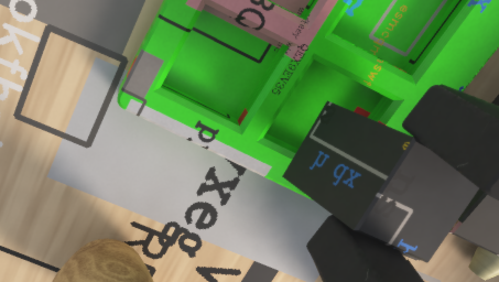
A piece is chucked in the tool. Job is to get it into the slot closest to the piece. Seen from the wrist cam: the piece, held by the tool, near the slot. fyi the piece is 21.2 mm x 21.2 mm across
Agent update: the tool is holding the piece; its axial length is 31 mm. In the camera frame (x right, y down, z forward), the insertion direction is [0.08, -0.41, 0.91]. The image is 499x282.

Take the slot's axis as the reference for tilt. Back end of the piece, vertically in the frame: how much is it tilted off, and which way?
4°, up

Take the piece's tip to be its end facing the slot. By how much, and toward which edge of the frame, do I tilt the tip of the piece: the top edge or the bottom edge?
4° toward the top edge

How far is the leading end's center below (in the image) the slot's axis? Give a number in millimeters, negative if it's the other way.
6

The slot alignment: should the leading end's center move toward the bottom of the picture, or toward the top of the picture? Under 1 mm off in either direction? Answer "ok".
up

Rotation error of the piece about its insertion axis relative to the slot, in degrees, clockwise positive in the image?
+2

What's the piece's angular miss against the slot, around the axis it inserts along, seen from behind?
2 degrees clockwise

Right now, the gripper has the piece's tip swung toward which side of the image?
Left

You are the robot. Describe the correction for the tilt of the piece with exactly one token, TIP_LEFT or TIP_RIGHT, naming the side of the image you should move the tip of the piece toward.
TIP_RIGHT

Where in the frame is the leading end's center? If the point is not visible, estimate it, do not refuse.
(335, 154)

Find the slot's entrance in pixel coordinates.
(328, 121)

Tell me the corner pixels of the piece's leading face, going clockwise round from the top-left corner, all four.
(326, 103), (386, 134), (343, 202), (283, 174)

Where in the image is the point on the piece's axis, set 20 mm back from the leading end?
(387, 184)

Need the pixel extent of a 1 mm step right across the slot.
4.0

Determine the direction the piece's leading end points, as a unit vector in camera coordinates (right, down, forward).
[-0.19, -0.34, 0.92]

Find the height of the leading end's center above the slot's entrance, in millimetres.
7

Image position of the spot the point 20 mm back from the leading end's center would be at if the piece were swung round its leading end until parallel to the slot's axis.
(361, 190)

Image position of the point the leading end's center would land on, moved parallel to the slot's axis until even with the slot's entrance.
(328, 144)

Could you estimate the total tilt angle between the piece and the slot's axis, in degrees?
16
